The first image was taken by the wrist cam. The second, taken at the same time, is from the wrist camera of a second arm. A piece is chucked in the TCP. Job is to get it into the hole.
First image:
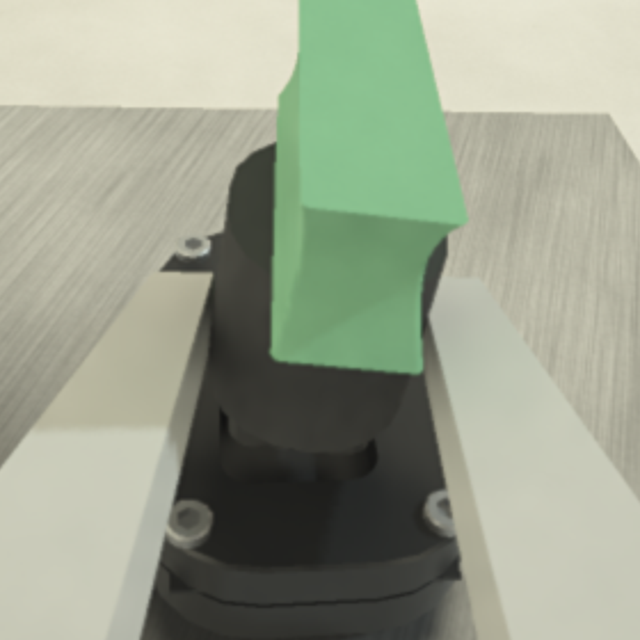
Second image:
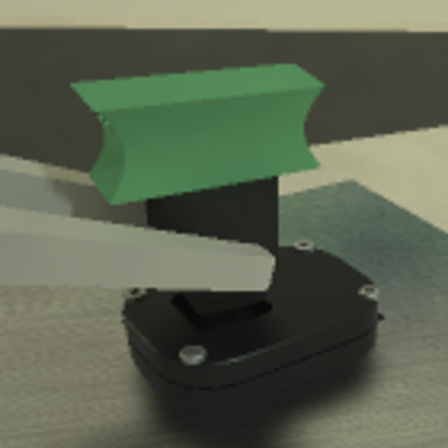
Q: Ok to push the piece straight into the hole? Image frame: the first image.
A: No. Swing the piece's rear end 5° left, pivoting on its bottom. Roll it 4° counterclockwise, as seen from its rear end. Then guide it straight in.
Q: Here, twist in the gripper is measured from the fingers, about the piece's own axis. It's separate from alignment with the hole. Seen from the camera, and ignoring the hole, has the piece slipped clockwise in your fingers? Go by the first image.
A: No
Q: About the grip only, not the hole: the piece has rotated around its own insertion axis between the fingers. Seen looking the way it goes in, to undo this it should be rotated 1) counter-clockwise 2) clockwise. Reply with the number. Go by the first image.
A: 2
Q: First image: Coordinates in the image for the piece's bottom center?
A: (297, 397)
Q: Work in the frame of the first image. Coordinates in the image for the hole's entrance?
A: (296, 416)
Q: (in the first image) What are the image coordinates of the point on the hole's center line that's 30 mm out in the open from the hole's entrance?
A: (314, 221)
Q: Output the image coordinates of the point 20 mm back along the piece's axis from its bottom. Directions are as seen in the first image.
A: (325, 271)
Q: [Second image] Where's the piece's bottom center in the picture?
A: (219, 290)
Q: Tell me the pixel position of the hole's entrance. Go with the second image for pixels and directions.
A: (221, 303)
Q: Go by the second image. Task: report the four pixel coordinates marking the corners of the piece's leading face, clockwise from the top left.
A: (173, 281), (236, 266), (266, 299), (201, 317)
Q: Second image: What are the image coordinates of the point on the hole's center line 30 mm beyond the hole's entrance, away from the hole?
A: (207, 175)
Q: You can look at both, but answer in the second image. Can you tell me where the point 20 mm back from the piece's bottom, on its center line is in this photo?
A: (214, 209)
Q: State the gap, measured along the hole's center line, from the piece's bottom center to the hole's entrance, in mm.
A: 3.4
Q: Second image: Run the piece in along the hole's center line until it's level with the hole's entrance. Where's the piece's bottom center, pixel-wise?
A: (221, 303)
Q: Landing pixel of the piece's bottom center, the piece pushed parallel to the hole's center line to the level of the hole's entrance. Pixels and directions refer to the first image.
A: (295, 416)
